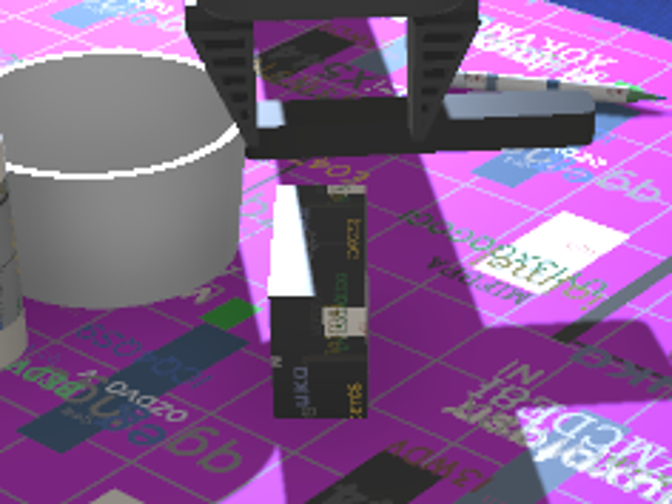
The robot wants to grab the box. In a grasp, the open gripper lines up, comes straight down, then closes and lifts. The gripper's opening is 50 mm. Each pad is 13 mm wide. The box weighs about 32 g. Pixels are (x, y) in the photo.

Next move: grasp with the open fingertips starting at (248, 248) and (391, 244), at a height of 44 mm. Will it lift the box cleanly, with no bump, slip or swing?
Yes.
